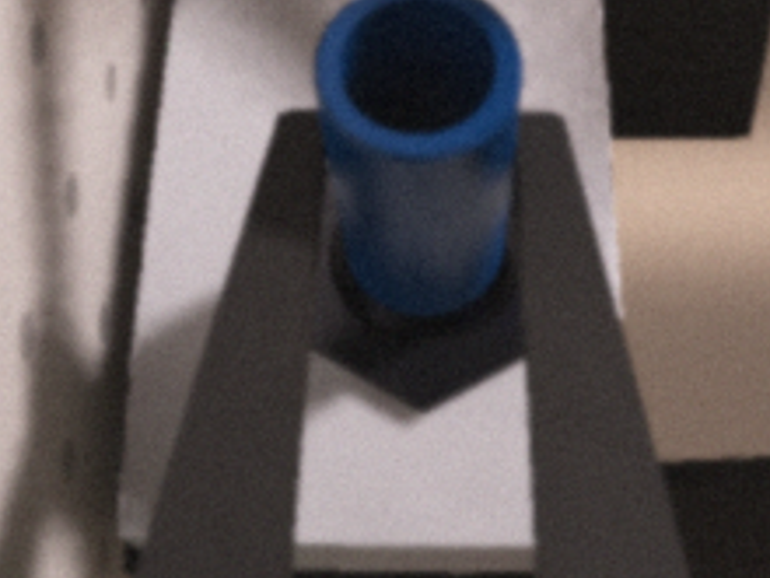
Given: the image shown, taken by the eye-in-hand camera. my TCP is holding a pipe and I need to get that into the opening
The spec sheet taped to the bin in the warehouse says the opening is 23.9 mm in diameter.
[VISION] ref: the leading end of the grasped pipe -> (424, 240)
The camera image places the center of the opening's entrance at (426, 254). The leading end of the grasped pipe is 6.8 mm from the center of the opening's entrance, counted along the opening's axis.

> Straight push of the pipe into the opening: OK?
Yes. It's lined up and straight, so guide it straight in.
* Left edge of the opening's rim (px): (342, 255)
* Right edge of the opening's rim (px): (509, 253)
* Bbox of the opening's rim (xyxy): [343, 179, 509, 333]
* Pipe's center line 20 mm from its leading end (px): (422, 181)
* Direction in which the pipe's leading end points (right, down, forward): [-0.01, 0.54, 0.84]
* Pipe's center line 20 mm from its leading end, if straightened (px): (423, 181)
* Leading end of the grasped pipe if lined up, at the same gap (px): (426, 237)
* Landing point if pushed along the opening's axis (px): (424, 258)
